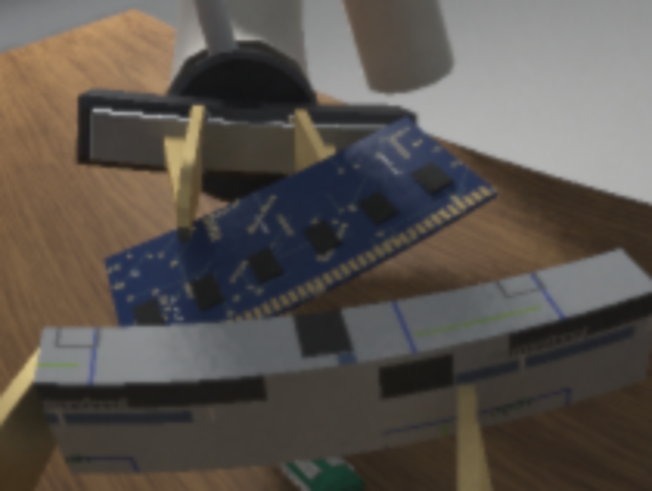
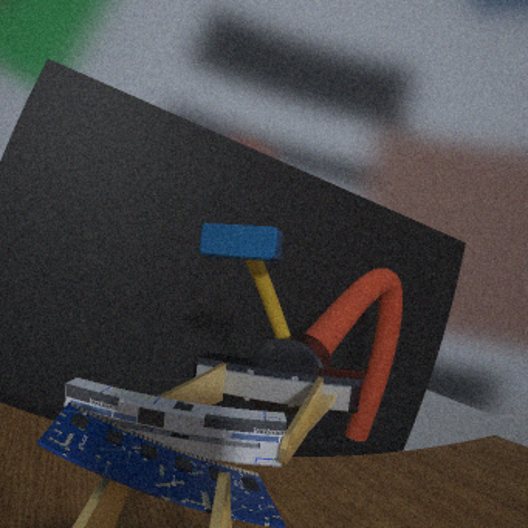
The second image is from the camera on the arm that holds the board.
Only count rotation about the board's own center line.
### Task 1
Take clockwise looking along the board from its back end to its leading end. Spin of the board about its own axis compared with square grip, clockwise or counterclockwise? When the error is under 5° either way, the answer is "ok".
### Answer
clockwise

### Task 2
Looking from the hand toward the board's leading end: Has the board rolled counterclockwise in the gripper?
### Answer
no

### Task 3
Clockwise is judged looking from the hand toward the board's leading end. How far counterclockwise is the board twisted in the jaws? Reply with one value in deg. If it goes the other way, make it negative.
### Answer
-25

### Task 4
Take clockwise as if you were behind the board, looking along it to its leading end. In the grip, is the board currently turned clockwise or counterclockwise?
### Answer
clockwise
